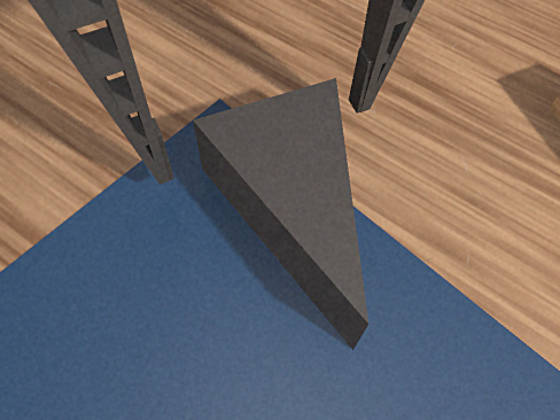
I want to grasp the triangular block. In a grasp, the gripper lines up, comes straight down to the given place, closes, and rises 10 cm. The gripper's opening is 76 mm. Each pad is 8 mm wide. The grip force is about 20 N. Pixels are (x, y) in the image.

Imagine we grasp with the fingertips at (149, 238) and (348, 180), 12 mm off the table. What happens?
It's held firmly, and lifts cleanly.
